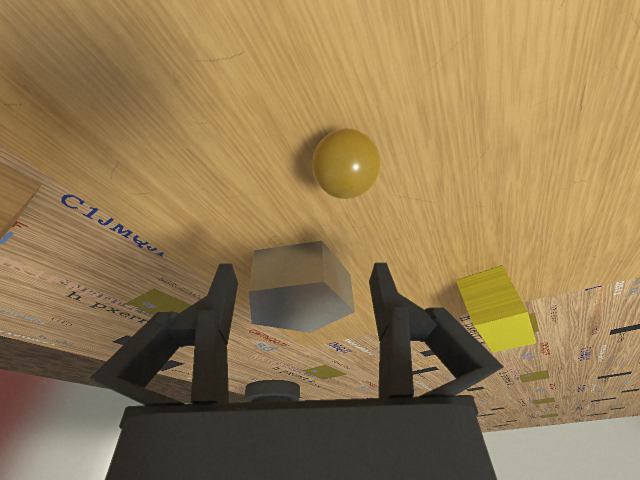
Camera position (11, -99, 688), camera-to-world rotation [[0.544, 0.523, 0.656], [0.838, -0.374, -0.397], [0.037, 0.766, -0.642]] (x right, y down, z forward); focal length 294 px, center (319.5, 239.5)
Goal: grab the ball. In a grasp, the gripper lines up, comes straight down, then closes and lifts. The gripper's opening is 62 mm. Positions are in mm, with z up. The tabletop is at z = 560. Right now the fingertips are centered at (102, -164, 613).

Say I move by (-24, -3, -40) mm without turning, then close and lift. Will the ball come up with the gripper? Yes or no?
No

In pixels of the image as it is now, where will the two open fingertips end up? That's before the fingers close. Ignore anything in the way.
(207, 186) and (333, 187)

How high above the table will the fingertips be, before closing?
14 mm
